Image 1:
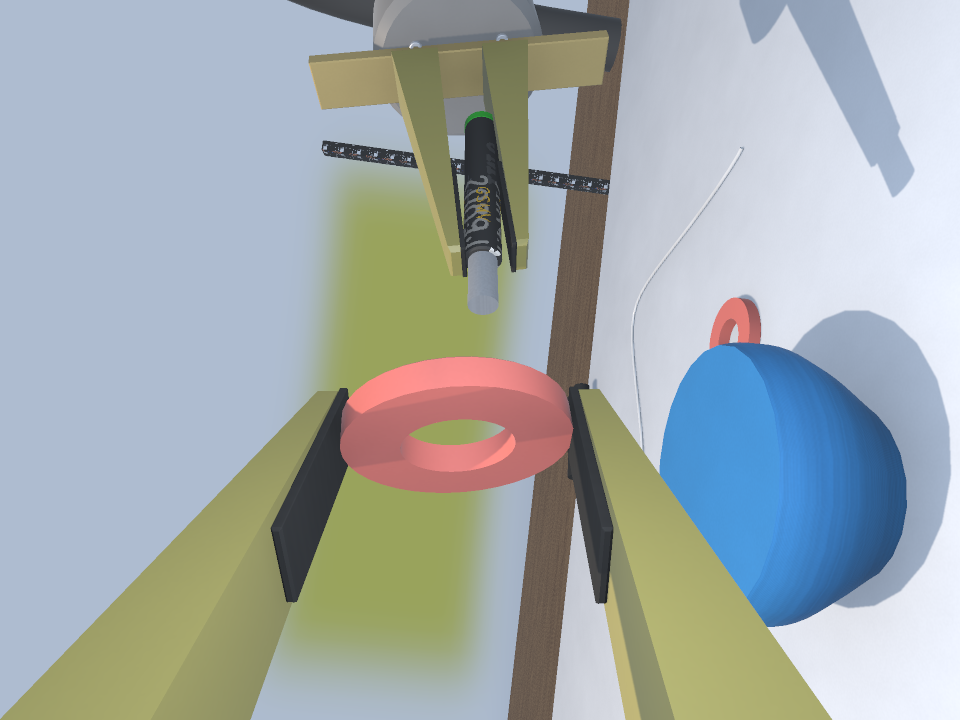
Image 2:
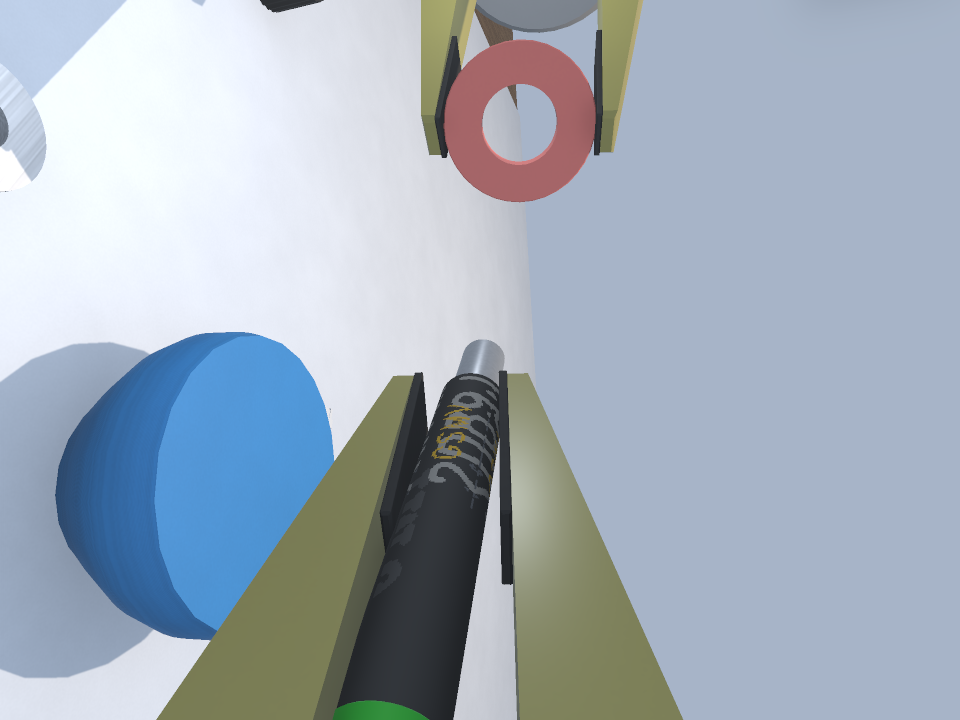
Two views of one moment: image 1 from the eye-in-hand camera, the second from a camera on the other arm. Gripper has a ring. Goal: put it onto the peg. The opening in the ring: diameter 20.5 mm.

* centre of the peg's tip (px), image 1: x=483, y=305
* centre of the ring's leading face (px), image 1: x=456, y=419
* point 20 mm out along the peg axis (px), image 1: x=483, y=362
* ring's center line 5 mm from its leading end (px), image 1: x=458, y=444
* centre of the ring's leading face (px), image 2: x=519, y=125
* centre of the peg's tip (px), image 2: x=483, y=358
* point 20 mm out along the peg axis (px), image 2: x=493, y=321
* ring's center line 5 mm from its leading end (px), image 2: x=519, y=123
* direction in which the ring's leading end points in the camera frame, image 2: [-0.05, 0.46, -0.89]
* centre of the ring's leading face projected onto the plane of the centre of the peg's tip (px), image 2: x=499, y=161
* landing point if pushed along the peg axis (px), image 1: x=460, y=198
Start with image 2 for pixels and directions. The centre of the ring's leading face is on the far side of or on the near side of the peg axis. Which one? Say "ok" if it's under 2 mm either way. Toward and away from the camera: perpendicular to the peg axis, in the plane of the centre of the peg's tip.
near side
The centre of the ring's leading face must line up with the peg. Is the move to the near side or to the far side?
far side
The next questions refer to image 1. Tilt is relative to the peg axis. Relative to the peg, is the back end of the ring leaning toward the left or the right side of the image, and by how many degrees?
Toward the right side, 4.1 degrees
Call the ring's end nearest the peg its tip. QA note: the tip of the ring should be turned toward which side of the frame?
Right
